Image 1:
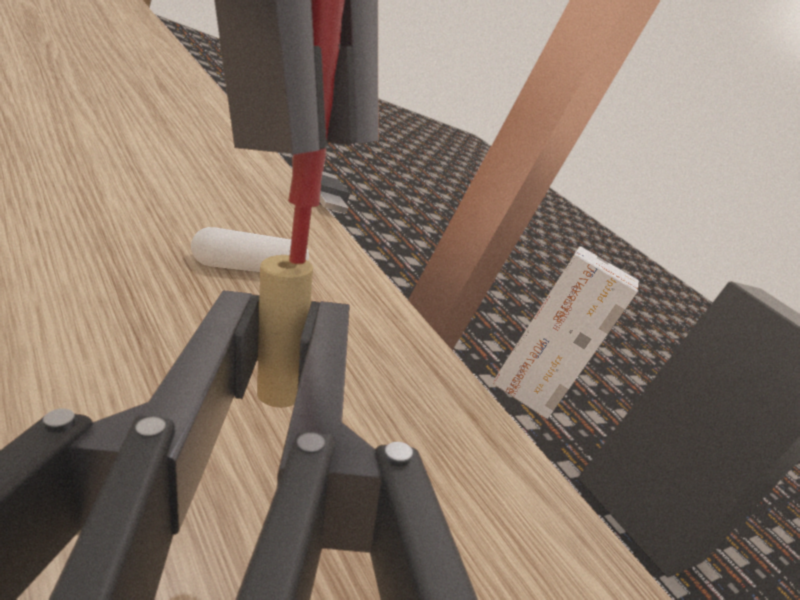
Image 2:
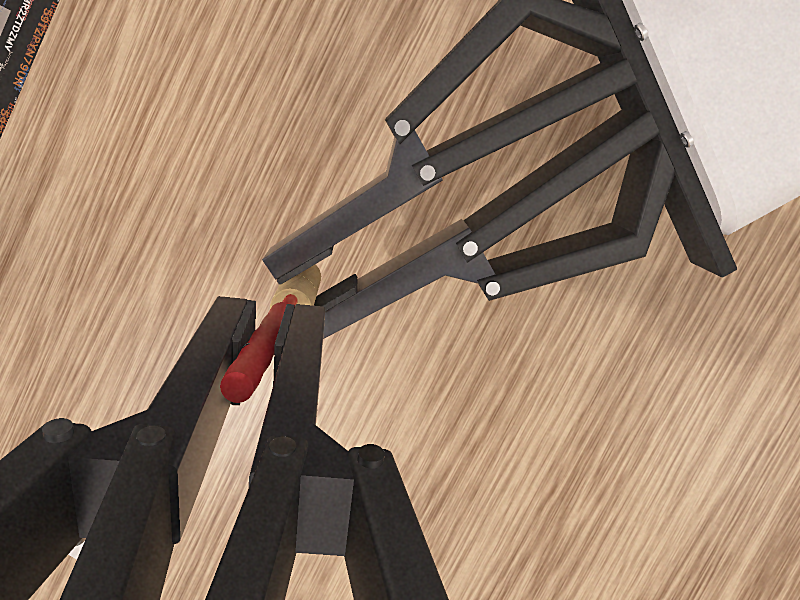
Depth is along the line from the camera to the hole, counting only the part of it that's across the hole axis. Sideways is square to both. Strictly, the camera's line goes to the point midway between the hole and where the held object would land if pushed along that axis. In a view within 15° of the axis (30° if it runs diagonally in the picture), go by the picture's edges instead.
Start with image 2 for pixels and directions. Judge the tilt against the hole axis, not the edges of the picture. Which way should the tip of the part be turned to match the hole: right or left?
Left
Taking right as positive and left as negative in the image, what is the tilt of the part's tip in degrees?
2.9°
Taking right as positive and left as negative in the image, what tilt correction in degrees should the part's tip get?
-2.9°
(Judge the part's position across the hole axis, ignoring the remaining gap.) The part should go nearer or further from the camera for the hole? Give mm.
Further, 3 mm.
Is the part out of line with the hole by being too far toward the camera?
Yes
